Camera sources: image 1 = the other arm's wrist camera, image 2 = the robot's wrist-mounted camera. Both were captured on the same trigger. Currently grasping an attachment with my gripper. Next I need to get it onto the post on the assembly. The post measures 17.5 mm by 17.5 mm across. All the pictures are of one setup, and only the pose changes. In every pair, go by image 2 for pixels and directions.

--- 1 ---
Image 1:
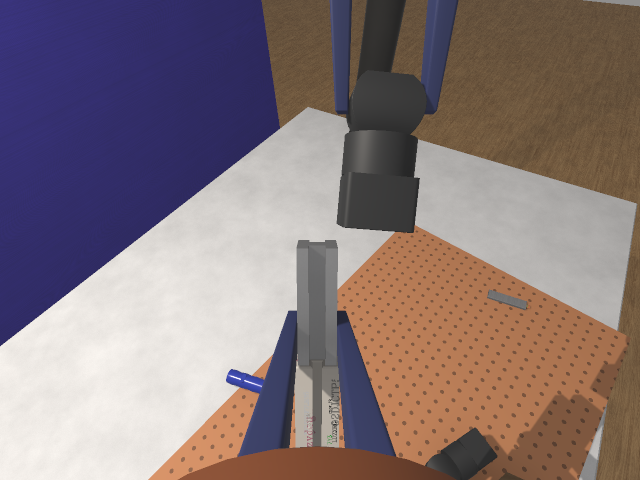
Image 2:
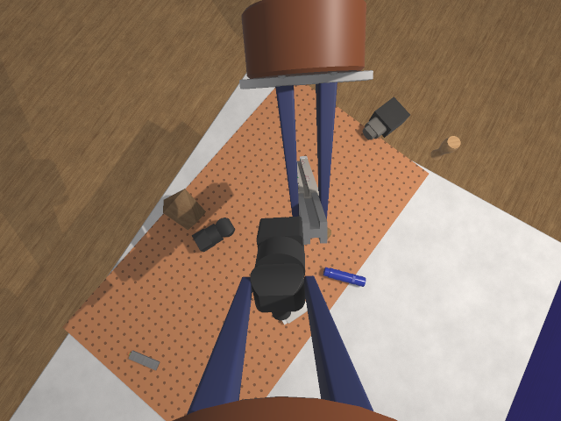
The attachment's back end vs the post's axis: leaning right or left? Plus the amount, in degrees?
5.3° left
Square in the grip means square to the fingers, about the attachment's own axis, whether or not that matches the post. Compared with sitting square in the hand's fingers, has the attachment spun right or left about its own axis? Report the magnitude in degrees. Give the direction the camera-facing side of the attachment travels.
5.2° left
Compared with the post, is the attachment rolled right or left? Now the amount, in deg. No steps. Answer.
2.0° left

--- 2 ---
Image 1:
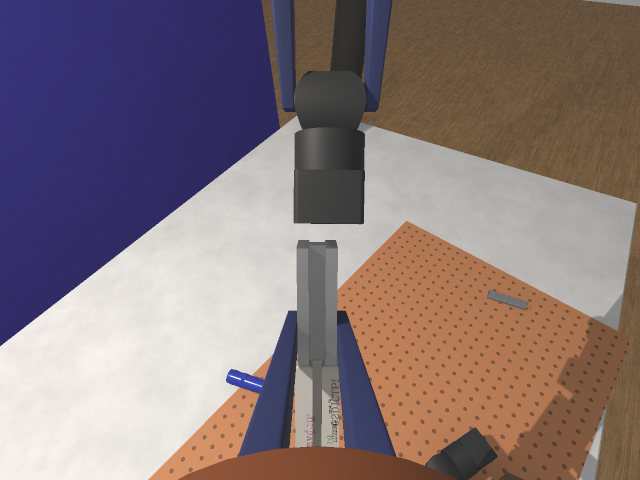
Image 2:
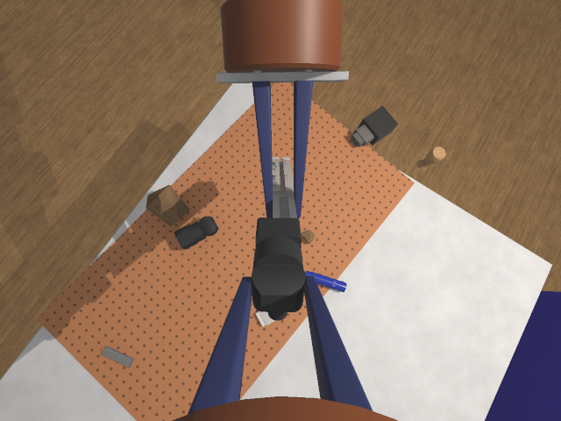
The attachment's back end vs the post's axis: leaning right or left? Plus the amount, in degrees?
0.7° left
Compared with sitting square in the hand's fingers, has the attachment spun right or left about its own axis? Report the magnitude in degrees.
1.7° right
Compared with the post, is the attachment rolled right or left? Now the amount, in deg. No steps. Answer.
1.7° right
